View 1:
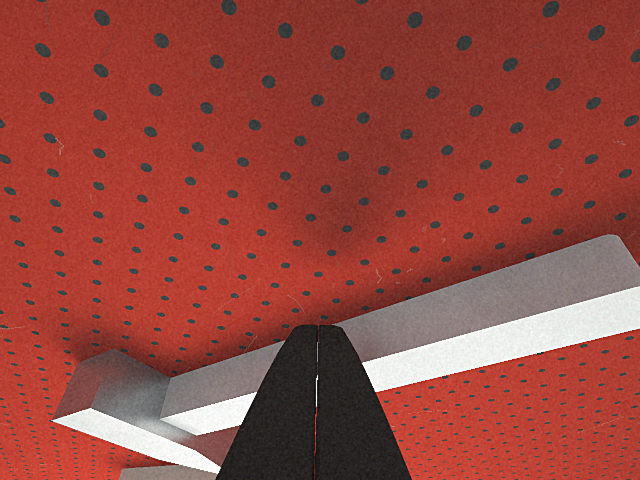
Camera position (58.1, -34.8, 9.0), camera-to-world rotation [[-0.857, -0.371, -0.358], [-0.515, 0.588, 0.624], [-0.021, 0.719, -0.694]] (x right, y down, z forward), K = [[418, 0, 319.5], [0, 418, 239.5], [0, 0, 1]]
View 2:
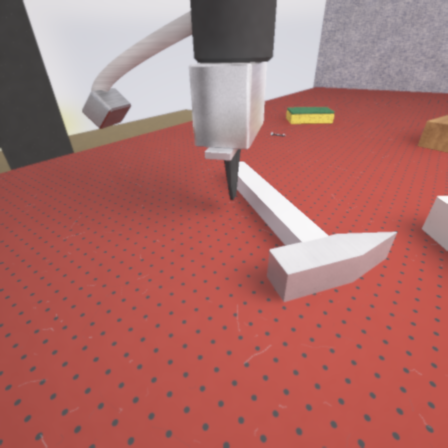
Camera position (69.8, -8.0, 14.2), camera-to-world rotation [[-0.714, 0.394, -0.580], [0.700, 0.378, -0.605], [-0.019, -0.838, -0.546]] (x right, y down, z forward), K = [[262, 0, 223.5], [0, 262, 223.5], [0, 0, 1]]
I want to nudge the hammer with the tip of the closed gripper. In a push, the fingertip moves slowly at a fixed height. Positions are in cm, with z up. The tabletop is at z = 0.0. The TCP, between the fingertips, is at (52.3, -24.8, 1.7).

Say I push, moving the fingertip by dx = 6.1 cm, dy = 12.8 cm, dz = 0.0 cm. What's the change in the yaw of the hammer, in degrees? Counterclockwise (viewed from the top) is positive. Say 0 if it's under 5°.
45

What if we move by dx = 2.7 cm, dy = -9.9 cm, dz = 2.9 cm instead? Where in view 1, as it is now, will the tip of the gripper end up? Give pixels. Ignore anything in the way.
(579, 48)

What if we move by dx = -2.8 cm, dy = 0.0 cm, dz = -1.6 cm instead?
(383, 311)

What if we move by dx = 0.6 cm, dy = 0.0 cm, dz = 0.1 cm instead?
(303, 326)

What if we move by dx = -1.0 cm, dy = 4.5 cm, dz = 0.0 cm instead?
(281, 386)

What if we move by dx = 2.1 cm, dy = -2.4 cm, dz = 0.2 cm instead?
(297, 269)
